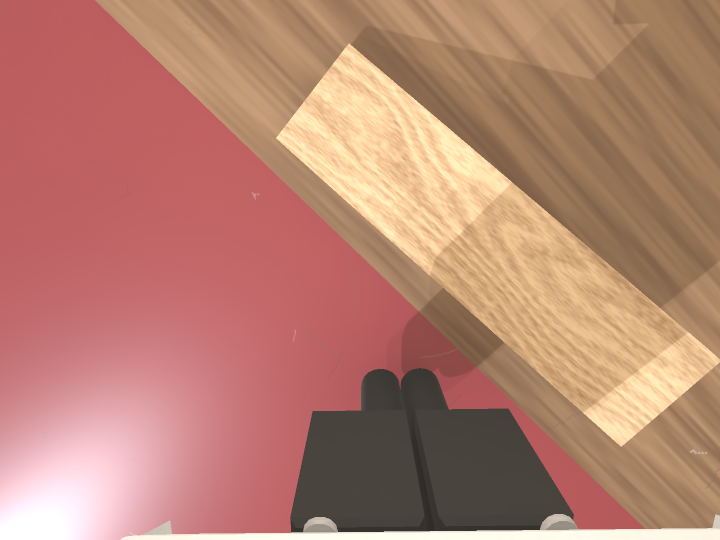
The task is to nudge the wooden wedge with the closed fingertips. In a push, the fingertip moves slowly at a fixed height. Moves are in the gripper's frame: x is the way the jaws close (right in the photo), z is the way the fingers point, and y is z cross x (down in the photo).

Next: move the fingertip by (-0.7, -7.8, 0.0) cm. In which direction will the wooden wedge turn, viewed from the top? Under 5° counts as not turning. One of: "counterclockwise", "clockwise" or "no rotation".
clockwise
